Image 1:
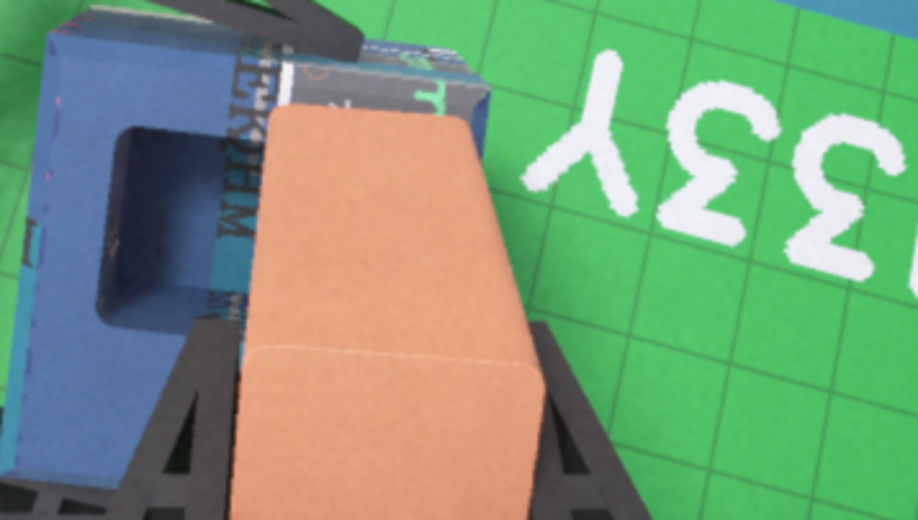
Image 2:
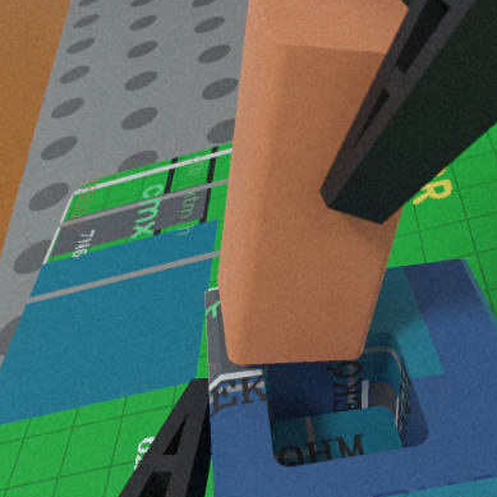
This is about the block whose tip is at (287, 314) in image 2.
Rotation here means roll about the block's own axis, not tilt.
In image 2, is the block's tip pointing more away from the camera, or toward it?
away
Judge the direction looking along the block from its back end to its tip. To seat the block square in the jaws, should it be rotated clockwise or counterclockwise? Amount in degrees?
counterclockwise, 5 degrees
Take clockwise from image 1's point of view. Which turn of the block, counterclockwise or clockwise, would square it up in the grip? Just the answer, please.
counterclockwise
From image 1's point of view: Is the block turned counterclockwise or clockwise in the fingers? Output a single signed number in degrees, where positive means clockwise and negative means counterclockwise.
+5
